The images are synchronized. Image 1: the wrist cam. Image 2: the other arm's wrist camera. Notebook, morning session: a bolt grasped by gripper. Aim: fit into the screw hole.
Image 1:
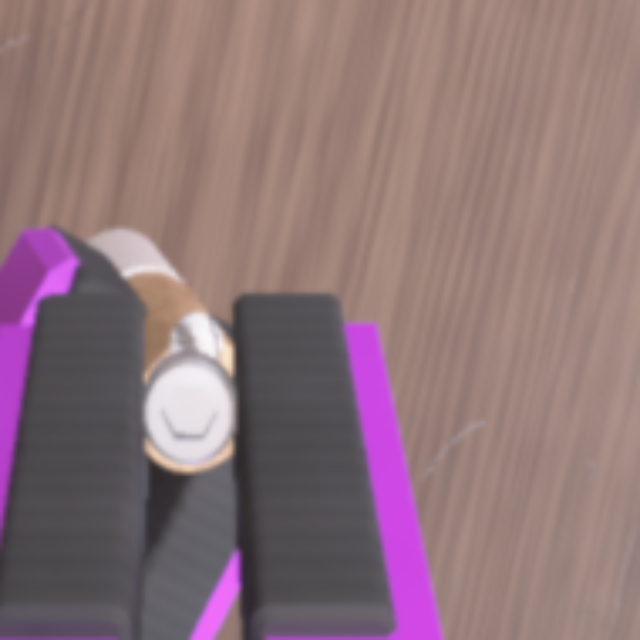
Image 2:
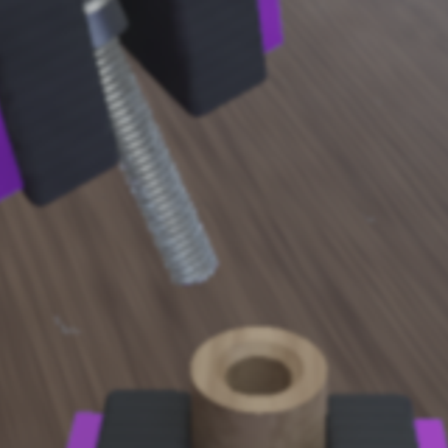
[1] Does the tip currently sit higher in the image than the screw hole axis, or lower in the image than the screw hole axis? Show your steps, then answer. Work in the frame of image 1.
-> Tip at (196, 339), screw hole at (196, 404)
Gap along the axis ≈ 4.9 mm
Pushed straight in, it lands at (179, 315)
Its miss has a component of 91.5 px up in the image
Scale that way ≈ 12.32 px/mm
Offset = 91.5 / 12.32 = 7.4 mm
So: higher
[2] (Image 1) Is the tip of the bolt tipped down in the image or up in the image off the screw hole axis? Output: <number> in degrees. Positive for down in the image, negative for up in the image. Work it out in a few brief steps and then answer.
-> Tip at (196, 339)
20 mm back along its center line: (190, 395)
If it were straight, that would be at (287, 459)
The difference has a component of 66.3 px up in the image
At about 15.51 px/mm, that's 66.3 / 15.51 = 4.3 mm
Its back end leans asin(4.3 / 20) = 12° that way, so its tip points down in the image
So: 12
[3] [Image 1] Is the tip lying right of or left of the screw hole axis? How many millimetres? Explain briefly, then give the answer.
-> Tip at (196, 339), screw hole at (196, 404)
Gap along the axis ≈ 4.9 mm
Pushed straight in, it lands at (179, 315)
Its miss has a component of 17.5 px left
Scale that way ≈ 11.54 px/mm
Offset = 17.5 / 11.54 = 1.5 mm
So: left, 1.5 mm
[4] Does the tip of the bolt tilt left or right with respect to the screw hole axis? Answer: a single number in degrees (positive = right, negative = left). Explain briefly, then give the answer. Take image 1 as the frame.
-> Tip at (196, 339)
20 mm back along its center line: (190, 395)
If it were straight, that would be at (287, 459)
The difference has a component of 89.6 px left
At about 14.36 px/mm, that's 89.6 / 14.36 = 6.2 mm
Its back end leans asin(6.2 / 20) = 18° that way, so its tip points right
So: 18
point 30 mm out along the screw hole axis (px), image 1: (339, 617)
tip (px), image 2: (195, 272)
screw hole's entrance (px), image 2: (258, 367)
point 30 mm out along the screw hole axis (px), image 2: (264, 2)
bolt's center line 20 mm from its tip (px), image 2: (98, 57)
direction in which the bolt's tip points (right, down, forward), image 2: [0.37, 0.90, 0.21]
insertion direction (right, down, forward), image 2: [-0.01, 0.97, 0.25]
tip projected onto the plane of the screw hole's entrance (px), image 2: (195, 325)
